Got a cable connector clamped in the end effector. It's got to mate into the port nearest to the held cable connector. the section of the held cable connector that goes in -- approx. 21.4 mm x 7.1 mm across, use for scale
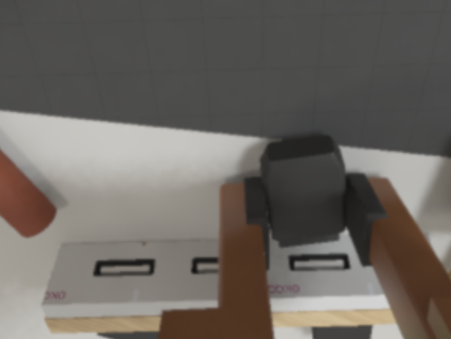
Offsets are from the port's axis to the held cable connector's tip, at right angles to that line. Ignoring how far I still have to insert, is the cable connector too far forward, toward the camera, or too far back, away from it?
It's too far back.

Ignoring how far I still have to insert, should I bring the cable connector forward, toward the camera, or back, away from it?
I should bring it forward.

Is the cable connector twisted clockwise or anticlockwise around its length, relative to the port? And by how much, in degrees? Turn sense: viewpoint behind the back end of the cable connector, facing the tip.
Anticlockwise, 1°

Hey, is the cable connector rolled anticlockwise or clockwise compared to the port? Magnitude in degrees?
Anticlockwise, 1°

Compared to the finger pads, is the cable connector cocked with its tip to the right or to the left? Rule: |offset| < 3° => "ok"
Right

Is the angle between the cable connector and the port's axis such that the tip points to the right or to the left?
Right

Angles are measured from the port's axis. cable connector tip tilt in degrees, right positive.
7

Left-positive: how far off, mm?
4.8 mm

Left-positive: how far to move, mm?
-4.8 mm

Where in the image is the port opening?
[319, 262]

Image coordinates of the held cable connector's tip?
[308, 237]

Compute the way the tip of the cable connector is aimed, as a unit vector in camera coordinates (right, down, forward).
[0.15, 0.74, 0.66]

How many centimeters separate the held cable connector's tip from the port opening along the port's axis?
0.79 cm

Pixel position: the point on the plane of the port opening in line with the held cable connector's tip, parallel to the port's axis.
[306, 251]

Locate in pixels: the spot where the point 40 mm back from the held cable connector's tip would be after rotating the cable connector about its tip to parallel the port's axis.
[317, 151]

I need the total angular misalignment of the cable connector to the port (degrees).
7°
